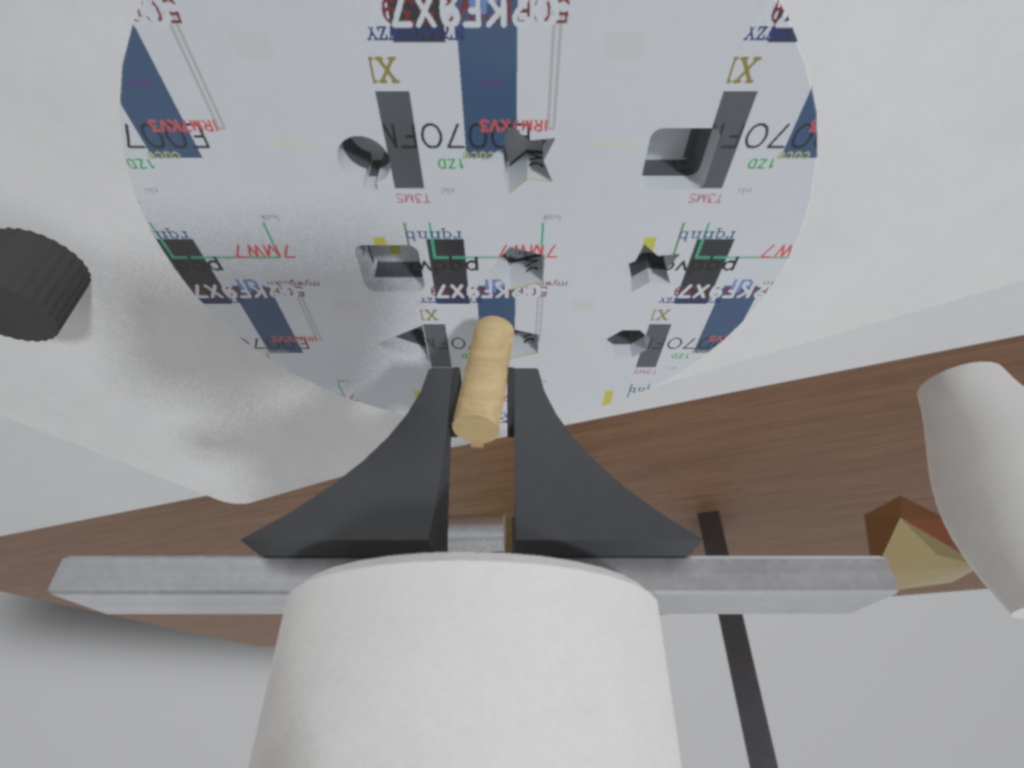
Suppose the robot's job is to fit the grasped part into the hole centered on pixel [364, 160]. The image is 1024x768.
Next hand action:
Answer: Tilt the grasped part's back end 7° right and 5° to the far side, pivoting on its leading end. Shift the grasped part 30 mm left and 32 mm to the near side. Then slide it straight in.
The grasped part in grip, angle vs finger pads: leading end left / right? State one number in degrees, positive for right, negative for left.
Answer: 6
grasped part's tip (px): [494, 331]
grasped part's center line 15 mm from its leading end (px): [485, 379]
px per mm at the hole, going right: 5.7
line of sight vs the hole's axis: 35°
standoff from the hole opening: 9 mm
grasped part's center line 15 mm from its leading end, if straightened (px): [493, 384]
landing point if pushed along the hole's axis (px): [494, 304]
